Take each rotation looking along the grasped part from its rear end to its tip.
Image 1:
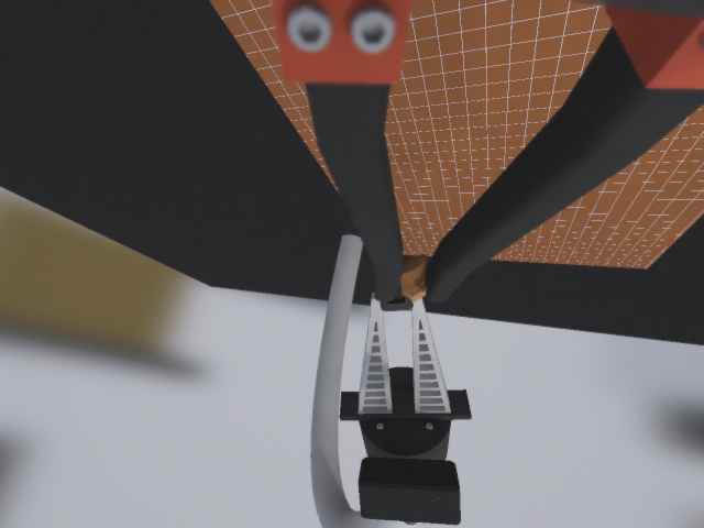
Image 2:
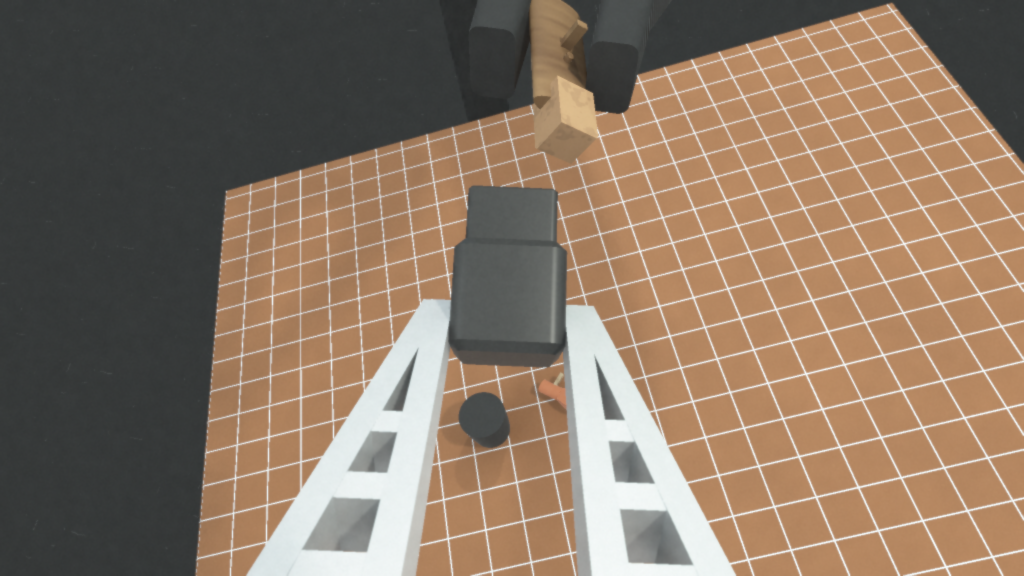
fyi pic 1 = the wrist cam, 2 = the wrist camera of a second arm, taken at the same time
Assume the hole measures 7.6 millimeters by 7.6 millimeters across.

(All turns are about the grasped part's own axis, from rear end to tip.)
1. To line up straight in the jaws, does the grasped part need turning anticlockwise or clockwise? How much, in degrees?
clockwise, 32°
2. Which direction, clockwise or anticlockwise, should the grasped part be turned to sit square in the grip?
clockwise
